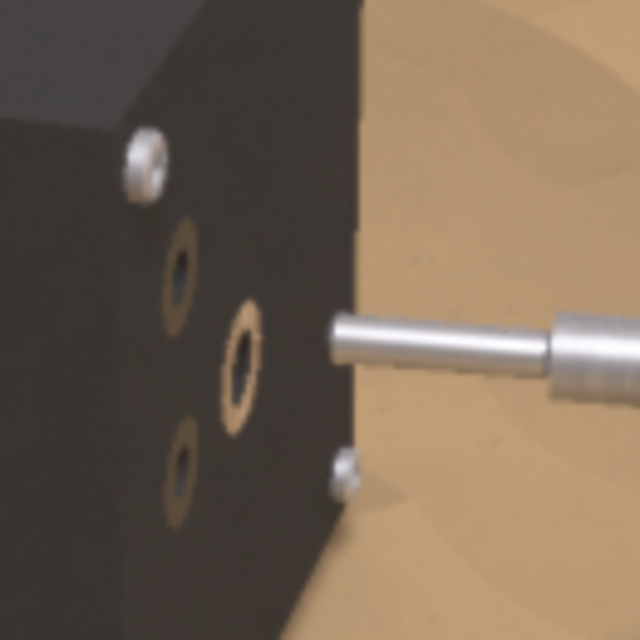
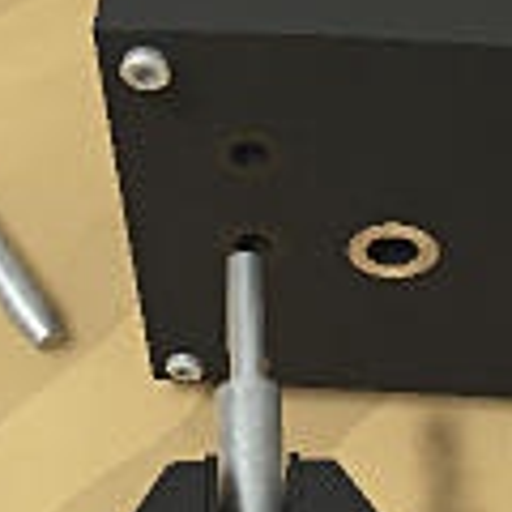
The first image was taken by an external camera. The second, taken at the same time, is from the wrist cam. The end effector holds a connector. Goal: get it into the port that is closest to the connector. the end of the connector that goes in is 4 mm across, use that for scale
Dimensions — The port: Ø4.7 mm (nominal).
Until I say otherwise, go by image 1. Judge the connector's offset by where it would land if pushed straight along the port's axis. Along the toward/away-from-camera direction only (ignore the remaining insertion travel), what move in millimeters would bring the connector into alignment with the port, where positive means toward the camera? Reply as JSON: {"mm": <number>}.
{"mm": 2.0}
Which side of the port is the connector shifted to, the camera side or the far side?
The far side, 2.0 mm.
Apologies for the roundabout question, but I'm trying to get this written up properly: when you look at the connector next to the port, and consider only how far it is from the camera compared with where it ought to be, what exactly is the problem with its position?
It's too far from the camera
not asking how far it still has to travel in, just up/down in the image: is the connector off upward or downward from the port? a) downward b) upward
a
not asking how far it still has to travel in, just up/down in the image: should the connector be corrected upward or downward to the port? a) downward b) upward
b
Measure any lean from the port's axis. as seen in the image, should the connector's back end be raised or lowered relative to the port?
it should be lowered.
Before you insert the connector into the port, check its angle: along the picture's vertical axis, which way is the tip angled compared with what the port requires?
Down
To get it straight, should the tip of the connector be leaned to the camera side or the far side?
Lean it 5° to the far side.
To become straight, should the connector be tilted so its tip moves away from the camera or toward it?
It should be tilted so its tip moves away from the camera.
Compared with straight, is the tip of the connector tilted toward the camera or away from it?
The tip is tilted 5° toward the camera.
